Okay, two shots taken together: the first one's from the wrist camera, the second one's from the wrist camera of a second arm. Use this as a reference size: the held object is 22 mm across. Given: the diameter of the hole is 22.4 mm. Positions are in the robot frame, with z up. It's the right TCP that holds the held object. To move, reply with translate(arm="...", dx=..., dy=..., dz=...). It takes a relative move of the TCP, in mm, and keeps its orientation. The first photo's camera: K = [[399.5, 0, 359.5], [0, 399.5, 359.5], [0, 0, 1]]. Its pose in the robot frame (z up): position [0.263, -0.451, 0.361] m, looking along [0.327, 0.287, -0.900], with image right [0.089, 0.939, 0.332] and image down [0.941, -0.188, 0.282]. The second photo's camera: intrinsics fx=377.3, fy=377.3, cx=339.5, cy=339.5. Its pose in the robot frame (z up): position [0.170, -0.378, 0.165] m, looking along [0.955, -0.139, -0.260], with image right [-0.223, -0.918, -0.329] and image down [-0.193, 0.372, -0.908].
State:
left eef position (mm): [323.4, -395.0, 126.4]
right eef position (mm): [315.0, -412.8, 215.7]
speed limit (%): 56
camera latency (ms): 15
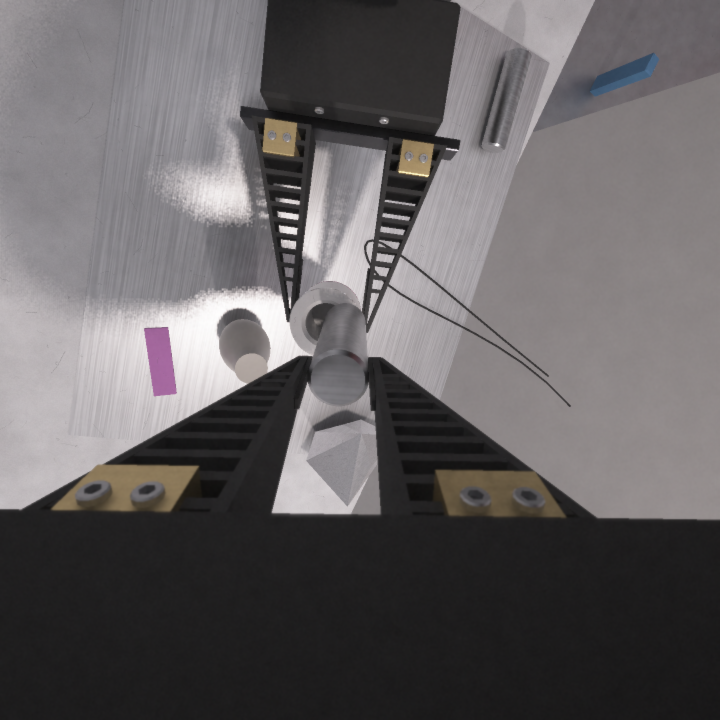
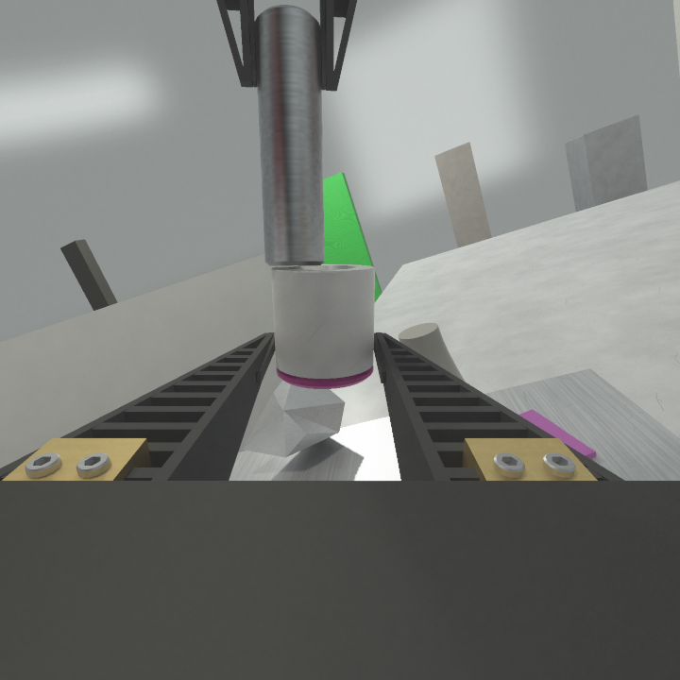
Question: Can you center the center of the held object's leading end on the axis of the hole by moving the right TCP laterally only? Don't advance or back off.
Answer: translate(arm="right", dx=0.0, dy=-10.1, dz=-3.4)
